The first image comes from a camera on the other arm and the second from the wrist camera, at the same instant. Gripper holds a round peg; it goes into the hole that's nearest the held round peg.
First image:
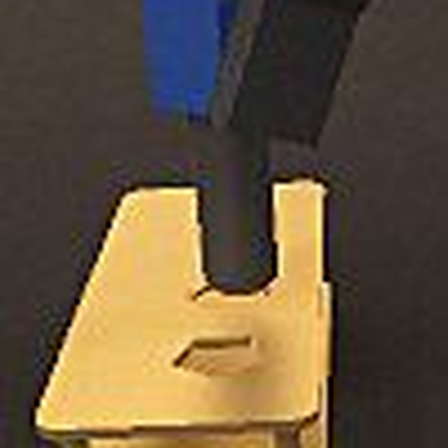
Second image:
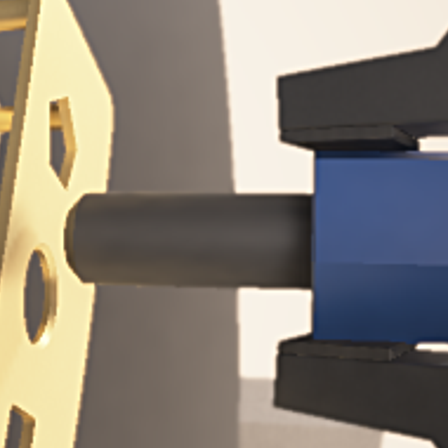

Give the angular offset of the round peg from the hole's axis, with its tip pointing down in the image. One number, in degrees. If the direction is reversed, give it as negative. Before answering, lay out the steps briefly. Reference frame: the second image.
Tip at (72,238)
50 mm back along its center line: (430,244)
If it were straight, that would be at (430,243)
The difference has a component of 0.6 px down in the image
At about 7.72 px/mm, that's 0.6 / 7.72 = 0.1 mm
Its rear end leans asin(0.1 / 50) = 0° that way
Answer: 0
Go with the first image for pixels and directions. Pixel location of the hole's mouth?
(229,292)
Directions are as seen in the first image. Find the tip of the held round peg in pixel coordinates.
(241,285)
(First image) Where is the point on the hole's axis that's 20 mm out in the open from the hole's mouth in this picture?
(220,186)
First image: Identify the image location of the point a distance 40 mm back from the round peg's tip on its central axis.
(224,59)
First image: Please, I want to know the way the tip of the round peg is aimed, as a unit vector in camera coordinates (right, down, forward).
[0.04, 0.87, 0.50]
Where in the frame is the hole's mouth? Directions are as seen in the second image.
(41,296)
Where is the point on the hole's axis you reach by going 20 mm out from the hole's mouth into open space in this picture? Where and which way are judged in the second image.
(178,301)
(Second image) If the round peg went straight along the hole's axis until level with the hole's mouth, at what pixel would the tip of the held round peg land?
(42,238)
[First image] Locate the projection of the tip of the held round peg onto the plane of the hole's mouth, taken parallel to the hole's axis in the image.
(243,309)
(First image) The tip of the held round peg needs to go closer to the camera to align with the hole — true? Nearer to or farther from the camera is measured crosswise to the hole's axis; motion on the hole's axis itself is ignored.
No
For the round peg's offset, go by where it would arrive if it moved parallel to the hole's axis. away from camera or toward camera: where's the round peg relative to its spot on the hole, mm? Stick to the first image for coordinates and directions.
toward camera, 8.1 mm
